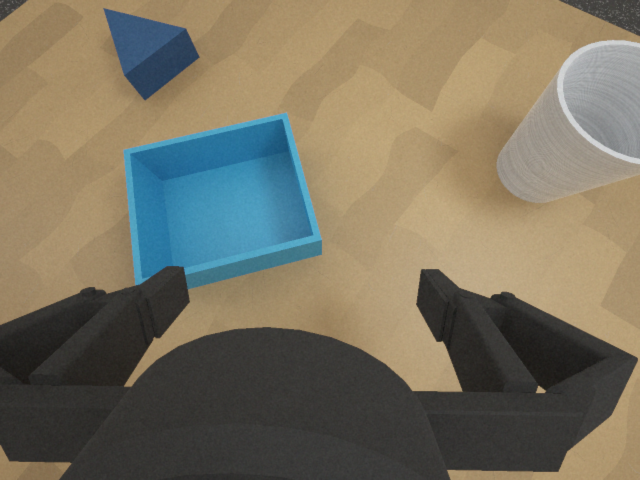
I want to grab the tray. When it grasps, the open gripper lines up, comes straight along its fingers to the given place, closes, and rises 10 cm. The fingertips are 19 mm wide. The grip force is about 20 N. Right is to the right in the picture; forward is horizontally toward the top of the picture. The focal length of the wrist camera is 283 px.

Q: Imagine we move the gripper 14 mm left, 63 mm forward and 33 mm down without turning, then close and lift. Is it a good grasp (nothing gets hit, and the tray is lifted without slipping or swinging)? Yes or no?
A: Yes

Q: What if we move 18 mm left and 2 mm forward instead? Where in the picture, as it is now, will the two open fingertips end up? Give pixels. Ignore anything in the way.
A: (151, 280) and (380, 283)

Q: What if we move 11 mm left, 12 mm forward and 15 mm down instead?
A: (183, 265) and (386, 267)

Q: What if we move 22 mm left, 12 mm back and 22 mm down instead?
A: (164, 310) and (366, 312)

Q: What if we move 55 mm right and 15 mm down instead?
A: (304, 287) and (513, 289)

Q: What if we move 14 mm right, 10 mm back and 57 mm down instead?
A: (246, 309) and (412, 311)

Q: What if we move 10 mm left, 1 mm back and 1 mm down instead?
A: (166, 287) and (396, 289)

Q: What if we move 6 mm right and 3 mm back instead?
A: (199, 290) and (431, 293)

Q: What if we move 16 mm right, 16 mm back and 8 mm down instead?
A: (224, 319) and (448, 321)
